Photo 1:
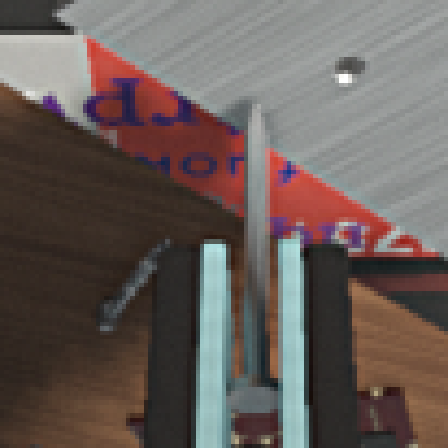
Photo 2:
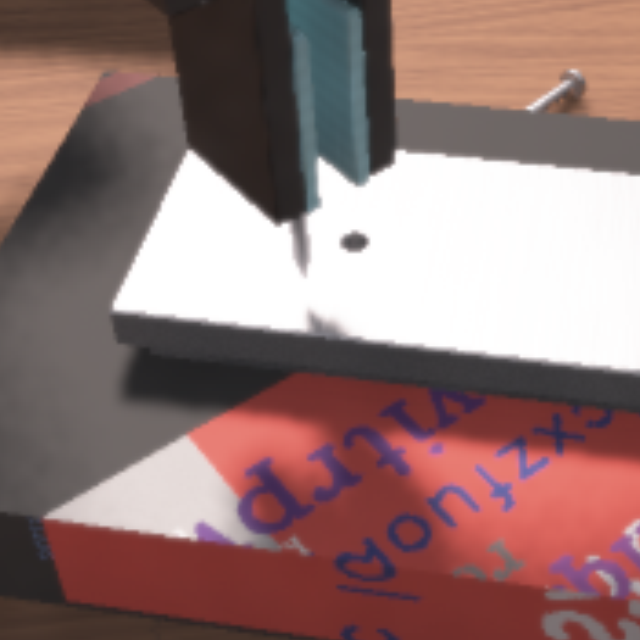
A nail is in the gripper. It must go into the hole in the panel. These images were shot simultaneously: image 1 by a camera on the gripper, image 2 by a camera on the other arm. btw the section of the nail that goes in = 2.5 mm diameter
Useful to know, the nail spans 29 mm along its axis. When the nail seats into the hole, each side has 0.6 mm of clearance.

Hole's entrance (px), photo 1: (348, 68)
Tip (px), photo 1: (256, 105)
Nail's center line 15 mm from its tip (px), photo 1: (255, 239)
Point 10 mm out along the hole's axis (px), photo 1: (354, 152)
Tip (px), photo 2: (304, 278)
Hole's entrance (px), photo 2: (354, 241)
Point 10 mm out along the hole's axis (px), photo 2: (350, 185)
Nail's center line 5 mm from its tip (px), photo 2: (301, 250)
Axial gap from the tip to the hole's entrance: 2 mm
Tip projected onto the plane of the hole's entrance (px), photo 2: (305, 290)
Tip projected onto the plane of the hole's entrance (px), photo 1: (256, 88)
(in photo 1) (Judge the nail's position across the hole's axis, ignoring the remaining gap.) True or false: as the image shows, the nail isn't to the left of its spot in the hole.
False
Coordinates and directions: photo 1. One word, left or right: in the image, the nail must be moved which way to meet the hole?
right
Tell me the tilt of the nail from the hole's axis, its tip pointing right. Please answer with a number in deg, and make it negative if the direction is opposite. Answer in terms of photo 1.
0.0
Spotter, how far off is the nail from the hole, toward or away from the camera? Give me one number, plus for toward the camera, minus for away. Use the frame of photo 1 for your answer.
-3 mm
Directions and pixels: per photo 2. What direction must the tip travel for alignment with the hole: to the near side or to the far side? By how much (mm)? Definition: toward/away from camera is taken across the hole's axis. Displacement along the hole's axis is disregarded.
8 mm to the far side
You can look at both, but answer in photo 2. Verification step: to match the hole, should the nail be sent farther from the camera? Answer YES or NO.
YES
